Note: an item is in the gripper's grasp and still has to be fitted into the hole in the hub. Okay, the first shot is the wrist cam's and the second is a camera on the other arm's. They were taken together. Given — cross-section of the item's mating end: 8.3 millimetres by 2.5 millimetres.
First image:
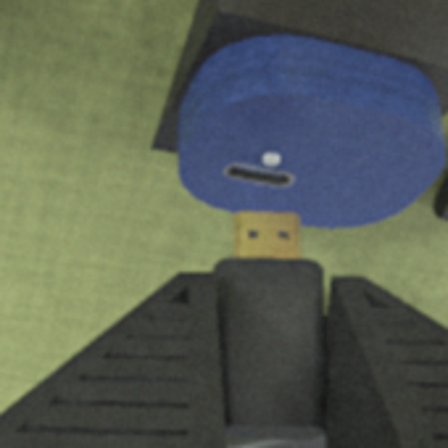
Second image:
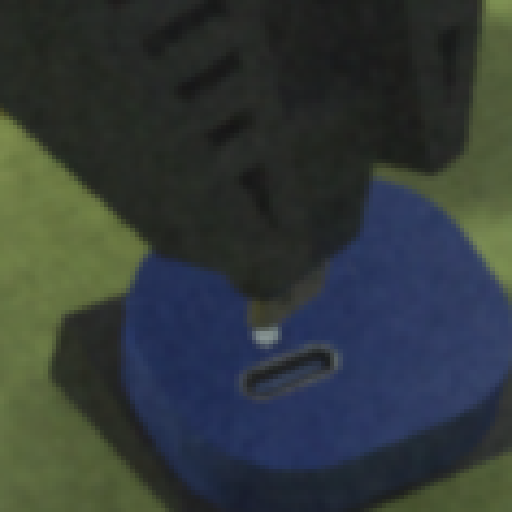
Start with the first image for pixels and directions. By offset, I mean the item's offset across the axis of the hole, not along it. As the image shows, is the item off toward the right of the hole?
Yes
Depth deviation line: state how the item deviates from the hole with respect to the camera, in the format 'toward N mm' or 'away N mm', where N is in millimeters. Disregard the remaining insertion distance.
toward 2.1 mm
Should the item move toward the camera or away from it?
away
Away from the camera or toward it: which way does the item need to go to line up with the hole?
away
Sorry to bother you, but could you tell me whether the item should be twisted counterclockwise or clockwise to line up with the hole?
Clockwise
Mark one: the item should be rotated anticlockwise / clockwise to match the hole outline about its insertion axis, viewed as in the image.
clockwise
